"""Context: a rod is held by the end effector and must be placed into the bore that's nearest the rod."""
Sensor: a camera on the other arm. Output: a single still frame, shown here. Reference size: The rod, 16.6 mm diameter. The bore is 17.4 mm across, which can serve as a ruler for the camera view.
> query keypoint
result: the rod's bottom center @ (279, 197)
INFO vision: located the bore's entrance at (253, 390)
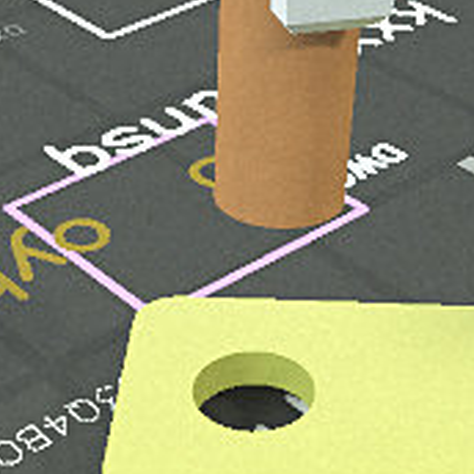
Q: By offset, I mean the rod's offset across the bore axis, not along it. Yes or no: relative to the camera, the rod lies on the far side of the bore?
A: Yes

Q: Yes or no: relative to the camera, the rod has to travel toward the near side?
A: Yes
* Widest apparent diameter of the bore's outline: 123 px
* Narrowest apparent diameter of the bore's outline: 81 px

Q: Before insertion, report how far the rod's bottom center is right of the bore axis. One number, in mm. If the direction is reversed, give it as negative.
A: 3.3

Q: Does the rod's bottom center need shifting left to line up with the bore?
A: Yes
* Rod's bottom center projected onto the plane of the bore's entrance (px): (277, 382)
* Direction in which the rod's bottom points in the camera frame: [-0.01, 0.83, 0.56]
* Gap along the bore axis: 31.1 mm

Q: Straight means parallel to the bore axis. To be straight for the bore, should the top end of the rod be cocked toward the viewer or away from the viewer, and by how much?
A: Toward the viewer, 6°
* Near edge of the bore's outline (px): (253, 432)
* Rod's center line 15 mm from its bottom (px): (285, 86)
